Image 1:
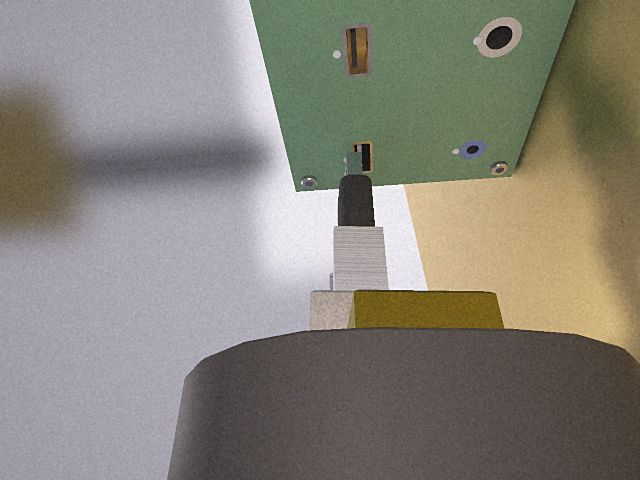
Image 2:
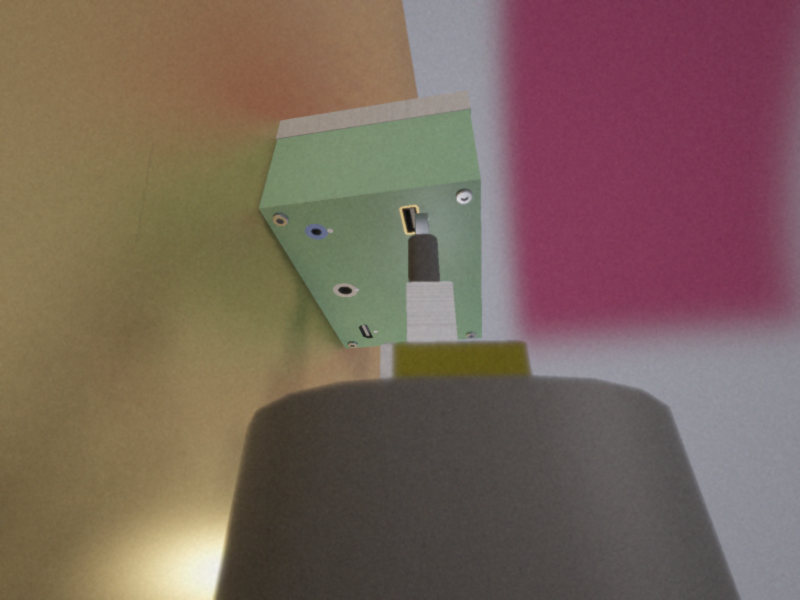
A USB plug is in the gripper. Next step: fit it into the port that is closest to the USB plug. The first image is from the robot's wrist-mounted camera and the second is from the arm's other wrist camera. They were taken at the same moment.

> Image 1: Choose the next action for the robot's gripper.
Turn the USB plug 8° counterclockwise, as seen from its rear end. Move the USB plug 3.4 mm right. Then push it straight in.
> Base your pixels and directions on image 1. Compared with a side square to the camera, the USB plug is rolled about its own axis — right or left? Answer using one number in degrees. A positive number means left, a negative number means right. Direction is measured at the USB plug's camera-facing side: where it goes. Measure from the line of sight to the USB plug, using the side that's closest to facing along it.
-7
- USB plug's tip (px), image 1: (352, 164)
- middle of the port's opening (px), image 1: (362, 158)
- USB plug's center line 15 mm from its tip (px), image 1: (354, 201)
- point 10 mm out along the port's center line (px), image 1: (364, 181)
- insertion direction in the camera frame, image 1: [0.00, -0.83, 0.55]
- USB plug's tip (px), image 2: (421, 225)
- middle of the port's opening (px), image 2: (411, 220)
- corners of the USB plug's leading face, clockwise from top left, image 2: (414, 212), (428, 212), (427, 236), (414, 237)
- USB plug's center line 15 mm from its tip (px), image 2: (422, 258)
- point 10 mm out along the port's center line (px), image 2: (411, 241)
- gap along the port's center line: 2.7 mm
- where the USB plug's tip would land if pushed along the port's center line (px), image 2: (421, 219)
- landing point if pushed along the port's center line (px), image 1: (352, 158)
